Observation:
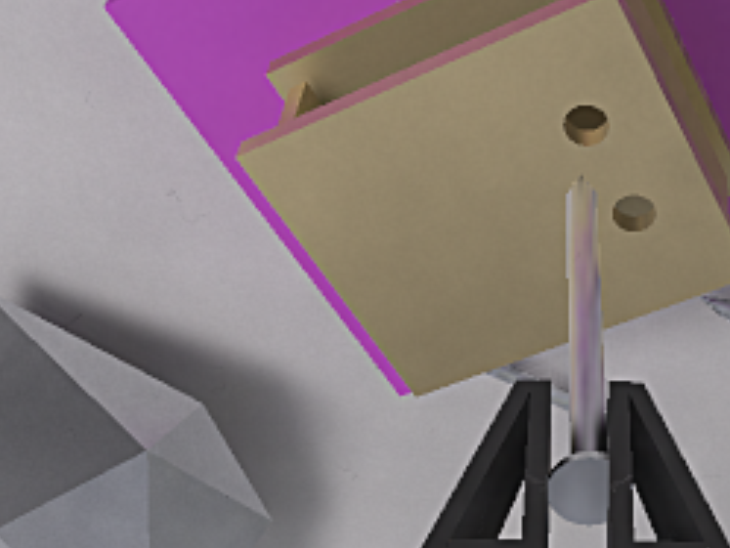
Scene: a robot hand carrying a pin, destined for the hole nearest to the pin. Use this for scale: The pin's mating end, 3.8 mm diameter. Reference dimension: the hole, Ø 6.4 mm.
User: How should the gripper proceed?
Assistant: Swing the pin's tail end 2 deg left and 7 deg away from the camera, pivoting on its tip. Then guide it straight in.
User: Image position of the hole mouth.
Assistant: (586,125)
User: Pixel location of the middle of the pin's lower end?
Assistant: (581,176)
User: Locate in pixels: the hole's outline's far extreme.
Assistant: (585,145)
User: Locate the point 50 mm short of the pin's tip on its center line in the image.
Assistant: (587,394)
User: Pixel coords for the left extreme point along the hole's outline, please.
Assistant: (563,123)
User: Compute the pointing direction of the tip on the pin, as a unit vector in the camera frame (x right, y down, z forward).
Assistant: [-0.03, -0.65, 0.76]
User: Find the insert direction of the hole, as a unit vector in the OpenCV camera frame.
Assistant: [0.02, -0.73, 0.68]
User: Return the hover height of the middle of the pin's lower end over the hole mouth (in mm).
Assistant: 13.2 mm
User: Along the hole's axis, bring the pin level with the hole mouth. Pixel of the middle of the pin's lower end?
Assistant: (585,123)
